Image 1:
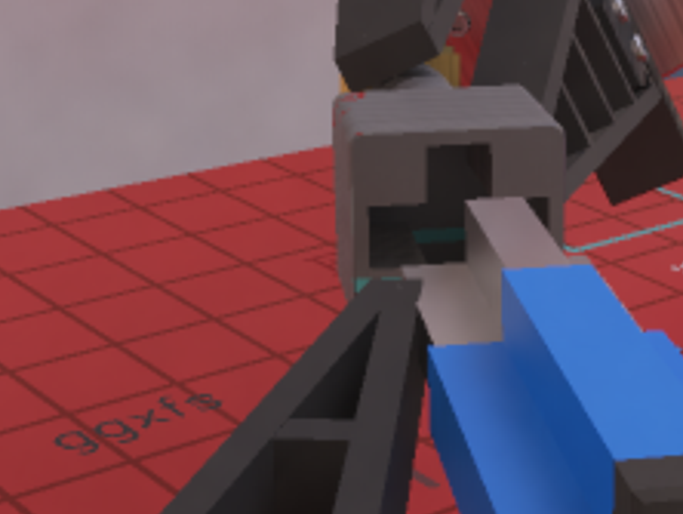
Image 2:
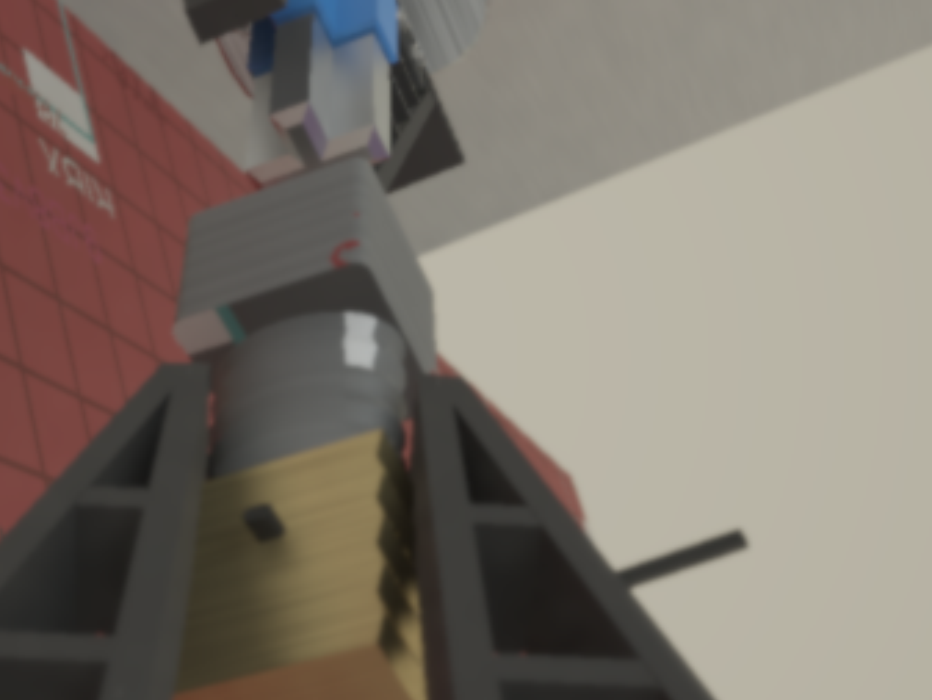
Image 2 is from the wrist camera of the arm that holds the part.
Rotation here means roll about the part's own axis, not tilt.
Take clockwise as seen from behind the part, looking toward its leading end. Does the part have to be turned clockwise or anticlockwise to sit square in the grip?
clockwise

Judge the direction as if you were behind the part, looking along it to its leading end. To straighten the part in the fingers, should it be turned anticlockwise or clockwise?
clockwise

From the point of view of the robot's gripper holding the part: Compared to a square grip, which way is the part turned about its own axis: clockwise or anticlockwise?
anticlockwise
